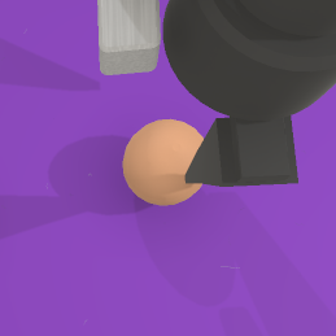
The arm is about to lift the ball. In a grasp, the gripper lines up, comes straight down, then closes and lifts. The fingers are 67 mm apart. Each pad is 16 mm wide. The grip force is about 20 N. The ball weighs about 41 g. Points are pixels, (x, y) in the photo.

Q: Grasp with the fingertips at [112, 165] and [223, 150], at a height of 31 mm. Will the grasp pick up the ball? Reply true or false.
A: true
